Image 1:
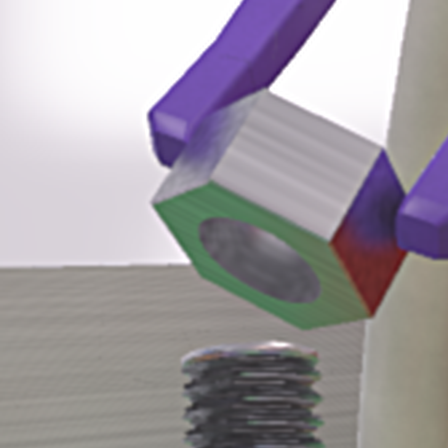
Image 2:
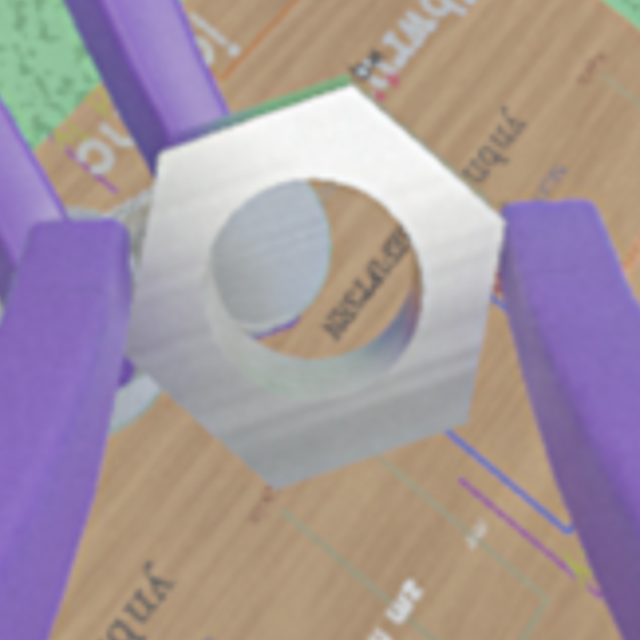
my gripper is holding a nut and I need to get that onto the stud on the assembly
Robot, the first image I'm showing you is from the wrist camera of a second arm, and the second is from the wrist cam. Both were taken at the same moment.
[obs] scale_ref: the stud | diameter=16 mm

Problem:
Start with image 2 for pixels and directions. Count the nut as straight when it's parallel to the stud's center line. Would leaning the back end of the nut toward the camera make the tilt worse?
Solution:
Yes
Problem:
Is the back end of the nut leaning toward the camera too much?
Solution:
Yes
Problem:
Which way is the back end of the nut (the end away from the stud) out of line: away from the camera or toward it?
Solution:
Toward it
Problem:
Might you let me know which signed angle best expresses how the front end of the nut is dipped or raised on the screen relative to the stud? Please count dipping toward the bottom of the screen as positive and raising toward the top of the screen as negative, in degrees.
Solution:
-8°
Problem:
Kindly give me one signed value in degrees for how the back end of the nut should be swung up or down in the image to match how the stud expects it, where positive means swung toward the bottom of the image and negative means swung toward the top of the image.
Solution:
-8°
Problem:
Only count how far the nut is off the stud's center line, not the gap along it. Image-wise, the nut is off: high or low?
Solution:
Low
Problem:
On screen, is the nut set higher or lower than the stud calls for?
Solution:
lower
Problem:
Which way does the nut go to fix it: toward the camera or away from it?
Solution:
Away from the camera, 2 mm.
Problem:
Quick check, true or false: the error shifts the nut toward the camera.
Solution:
True
